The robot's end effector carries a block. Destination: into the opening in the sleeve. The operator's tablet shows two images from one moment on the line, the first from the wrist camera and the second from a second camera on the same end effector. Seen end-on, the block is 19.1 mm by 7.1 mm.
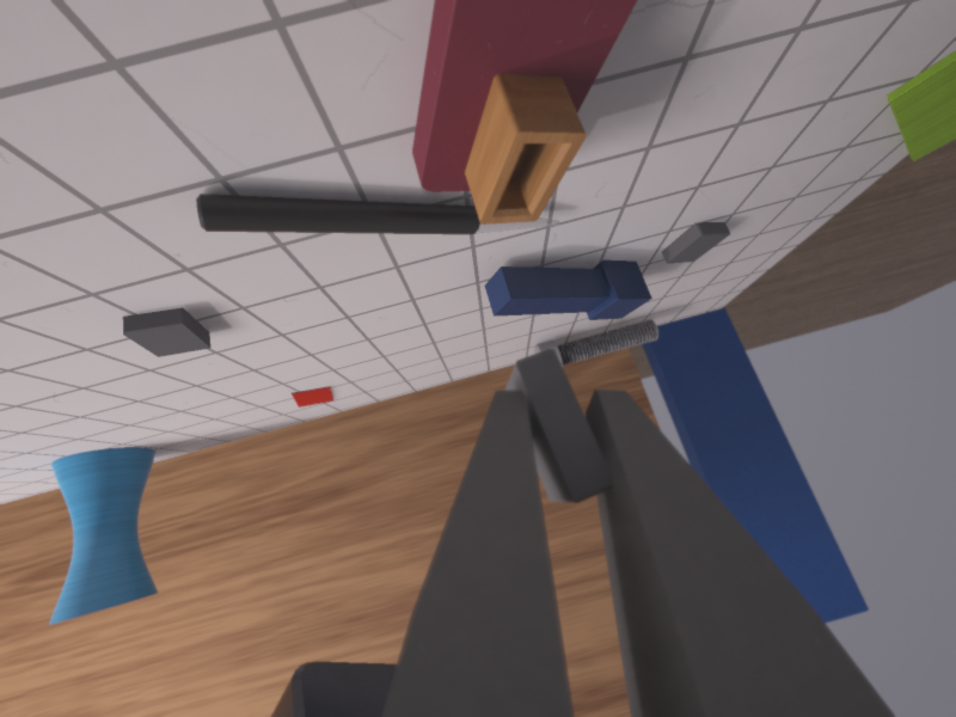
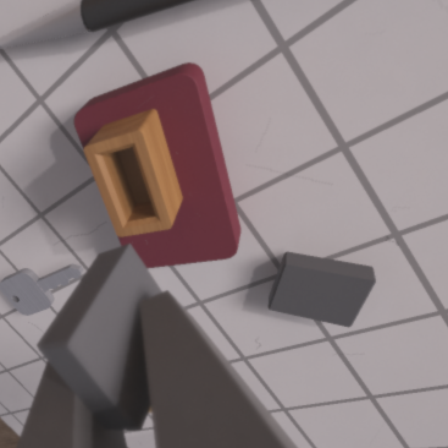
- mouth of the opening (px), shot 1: (528, 183)
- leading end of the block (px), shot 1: (525, 369)
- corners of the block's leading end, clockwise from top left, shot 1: (516, 360), (549, 348), (532, 377), (506, 386)
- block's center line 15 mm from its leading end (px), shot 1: (558, 445)
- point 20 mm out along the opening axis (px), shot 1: (555, 257)
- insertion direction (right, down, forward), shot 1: [-0.26, -0.92, 0.29]
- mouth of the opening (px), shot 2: (128, 188)
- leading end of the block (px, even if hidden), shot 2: (142, 287)
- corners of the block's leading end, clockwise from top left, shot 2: (104, 253), (130, 244), (180, 320), (153, 325)
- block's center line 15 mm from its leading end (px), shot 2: (111, 346)
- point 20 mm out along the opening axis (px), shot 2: (105, 227)
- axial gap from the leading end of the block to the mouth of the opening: 44 mm
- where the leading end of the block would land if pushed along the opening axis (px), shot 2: (186, 179)
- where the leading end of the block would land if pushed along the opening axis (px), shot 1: (467, 181)
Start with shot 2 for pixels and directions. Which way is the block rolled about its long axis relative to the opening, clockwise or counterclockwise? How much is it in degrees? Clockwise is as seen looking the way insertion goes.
counterclockwise, 13°
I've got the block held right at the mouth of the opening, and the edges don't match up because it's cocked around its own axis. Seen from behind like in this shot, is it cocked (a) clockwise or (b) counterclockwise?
b
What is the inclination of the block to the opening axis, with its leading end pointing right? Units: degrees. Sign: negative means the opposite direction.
4
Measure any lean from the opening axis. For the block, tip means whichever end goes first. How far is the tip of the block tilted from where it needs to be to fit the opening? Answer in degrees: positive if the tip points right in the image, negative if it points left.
+4°
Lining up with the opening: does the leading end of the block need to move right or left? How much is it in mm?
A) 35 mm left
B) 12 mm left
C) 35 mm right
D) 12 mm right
B
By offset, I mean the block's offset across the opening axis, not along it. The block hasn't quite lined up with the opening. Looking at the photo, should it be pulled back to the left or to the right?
It should be pulled back to the left.
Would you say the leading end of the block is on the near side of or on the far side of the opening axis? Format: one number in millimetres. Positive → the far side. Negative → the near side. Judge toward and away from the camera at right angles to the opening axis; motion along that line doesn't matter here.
-9
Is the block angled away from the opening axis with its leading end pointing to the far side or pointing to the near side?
near side
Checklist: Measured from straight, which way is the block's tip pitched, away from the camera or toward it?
The tip is pitched 5° toward the camera.
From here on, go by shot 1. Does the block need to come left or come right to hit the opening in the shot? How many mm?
Right, 13 mm
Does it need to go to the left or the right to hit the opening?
right
